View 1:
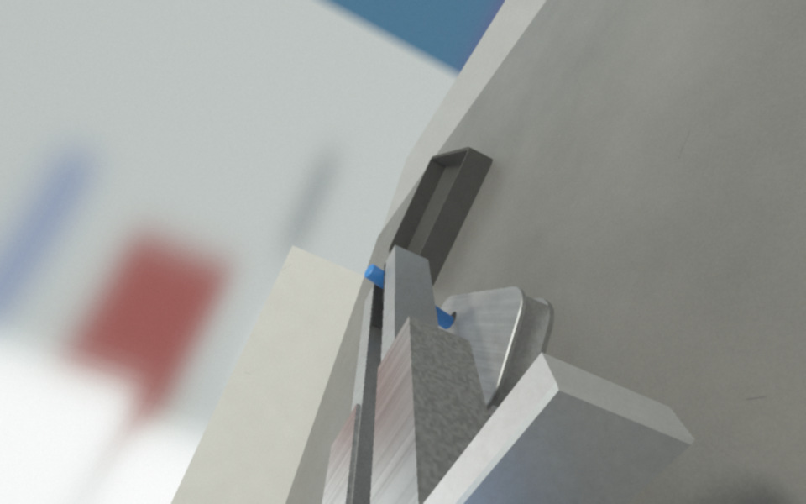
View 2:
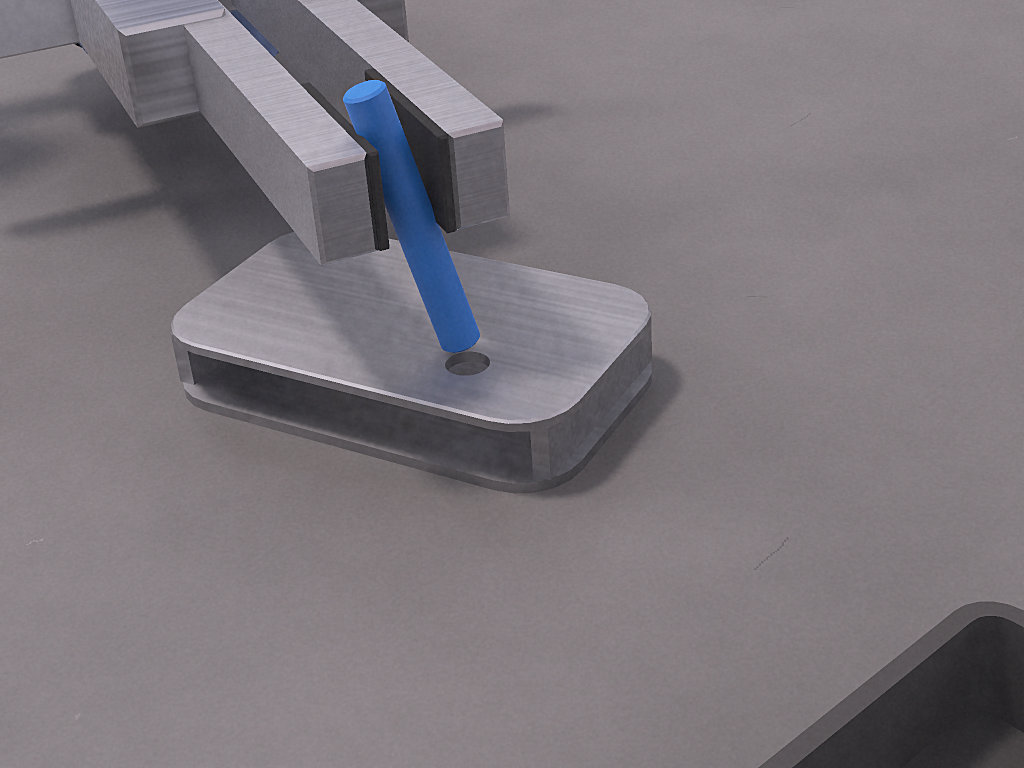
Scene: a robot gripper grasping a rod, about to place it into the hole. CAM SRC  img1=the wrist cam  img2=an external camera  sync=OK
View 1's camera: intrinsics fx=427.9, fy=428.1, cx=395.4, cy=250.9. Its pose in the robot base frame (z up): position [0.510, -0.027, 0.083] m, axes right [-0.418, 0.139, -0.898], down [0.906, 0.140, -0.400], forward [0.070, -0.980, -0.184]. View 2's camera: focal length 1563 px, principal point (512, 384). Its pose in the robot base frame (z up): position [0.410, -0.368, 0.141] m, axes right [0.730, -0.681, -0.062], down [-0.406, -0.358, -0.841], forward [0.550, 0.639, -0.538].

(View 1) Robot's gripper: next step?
Swing the rod's back end 9.2 degrees down in the image and 10.2 degrees away from the camera, pivoting on its tip. Shift the rod 2.3 mm up in the image and 2.9 mm away from the camera. Then push it straight in.
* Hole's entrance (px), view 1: (452, 318)
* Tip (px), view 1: (449, 323)
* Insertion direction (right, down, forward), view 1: [0.90, 0.40, 0.18]
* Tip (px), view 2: (461, 342)
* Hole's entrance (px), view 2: (467, 363)
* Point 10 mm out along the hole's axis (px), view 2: (462, 307)
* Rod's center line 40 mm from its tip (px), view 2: (374, 117)
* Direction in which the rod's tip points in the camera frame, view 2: [0.30, 0.79, 0.53]
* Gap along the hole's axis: 1.7 mm
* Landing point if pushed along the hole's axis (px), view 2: (462, 351)
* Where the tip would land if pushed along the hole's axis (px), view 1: (452, 324)
